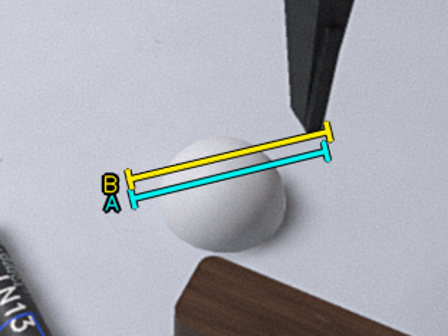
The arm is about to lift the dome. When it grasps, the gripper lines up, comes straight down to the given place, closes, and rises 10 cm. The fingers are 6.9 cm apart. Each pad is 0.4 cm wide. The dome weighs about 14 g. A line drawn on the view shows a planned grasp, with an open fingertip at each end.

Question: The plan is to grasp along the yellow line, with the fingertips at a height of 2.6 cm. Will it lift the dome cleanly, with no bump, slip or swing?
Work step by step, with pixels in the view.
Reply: Open fingertips: [129, 179] and [328, 131]
Way in: clear.
Between the pads: nothing. They close 0.4 cm short of it.
Answer: No
